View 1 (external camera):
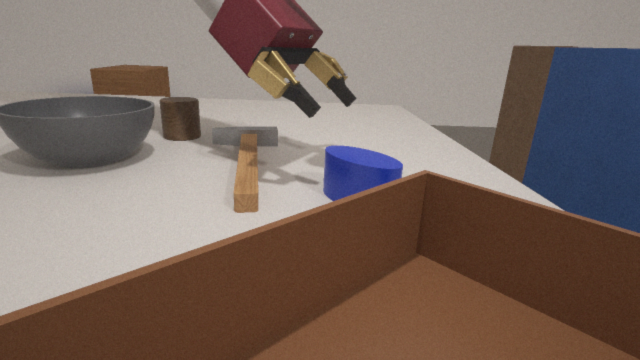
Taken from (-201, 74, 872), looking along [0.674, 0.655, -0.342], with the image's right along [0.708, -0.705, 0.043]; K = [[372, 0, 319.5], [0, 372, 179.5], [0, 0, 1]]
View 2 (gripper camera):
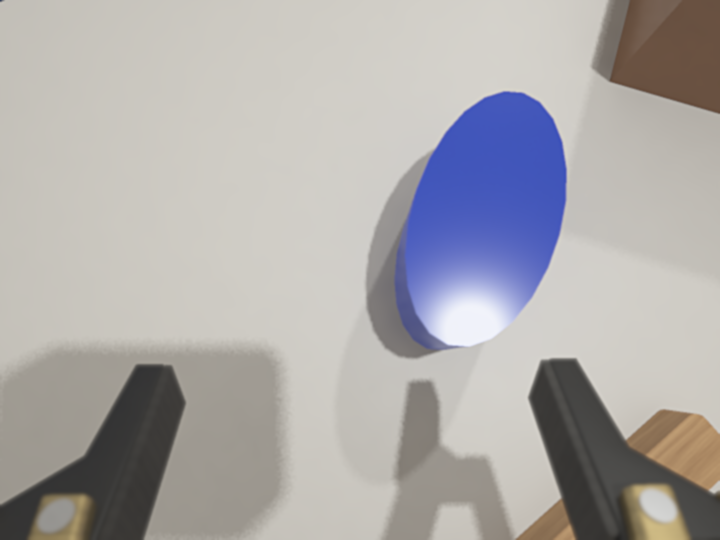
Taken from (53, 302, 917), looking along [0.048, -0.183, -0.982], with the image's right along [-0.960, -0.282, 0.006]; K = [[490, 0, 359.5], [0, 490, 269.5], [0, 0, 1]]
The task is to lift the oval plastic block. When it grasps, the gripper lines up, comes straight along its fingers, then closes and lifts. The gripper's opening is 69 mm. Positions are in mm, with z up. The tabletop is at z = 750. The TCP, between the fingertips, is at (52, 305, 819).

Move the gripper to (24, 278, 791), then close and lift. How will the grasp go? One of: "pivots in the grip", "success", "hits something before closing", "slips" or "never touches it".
slips

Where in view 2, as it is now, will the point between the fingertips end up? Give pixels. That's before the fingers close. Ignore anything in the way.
(493, 304)

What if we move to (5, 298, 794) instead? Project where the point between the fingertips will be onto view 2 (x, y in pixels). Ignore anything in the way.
(550, 405)

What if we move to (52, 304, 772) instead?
(358, 370)
